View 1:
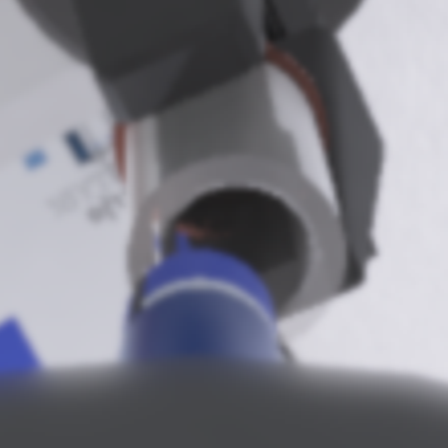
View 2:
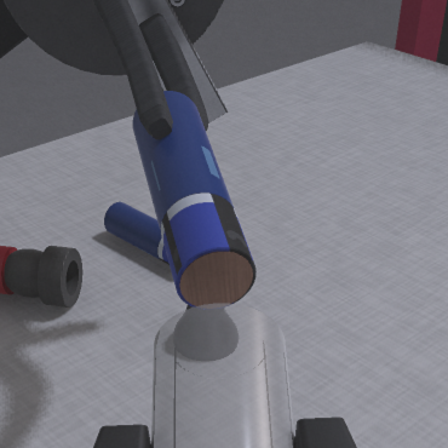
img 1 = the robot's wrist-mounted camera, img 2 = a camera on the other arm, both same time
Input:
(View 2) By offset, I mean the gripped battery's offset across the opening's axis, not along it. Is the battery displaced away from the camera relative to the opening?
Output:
No

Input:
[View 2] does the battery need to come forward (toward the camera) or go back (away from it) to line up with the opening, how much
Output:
back, 4.5 mm

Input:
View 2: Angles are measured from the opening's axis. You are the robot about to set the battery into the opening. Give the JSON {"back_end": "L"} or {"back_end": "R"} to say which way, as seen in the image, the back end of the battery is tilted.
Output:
{"back_end": "L"}

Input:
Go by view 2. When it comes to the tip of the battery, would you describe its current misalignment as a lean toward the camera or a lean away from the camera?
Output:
Toward

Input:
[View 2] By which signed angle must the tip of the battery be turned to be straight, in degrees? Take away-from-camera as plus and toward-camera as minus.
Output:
+3°

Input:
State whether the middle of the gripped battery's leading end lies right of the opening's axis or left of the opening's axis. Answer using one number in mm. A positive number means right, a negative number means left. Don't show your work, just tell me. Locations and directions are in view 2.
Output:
-0.1
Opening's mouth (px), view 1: x=236, y=258
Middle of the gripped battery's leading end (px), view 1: x=199, y=322
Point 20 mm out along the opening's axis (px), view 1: x=248, y=346
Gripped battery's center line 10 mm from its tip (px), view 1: x=199, y=350
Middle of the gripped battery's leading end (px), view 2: x=216, y=281
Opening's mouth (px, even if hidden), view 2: x=219, y=348
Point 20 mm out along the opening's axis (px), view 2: x=216, y=263
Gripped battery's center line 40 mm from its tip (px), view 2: x=174, y=148
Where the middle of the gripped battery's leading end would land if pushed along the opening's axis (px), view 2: x=218, y=330
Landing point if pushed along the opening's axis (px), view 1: x=195, y=274

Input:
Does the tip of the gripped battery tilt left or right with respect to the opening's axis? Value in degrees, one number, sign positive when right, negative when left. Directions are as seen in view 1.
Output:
+1

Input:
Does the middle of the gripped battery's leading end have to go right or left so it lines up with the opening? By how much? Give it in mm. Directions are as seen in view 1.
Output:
Right, 4.3 mm
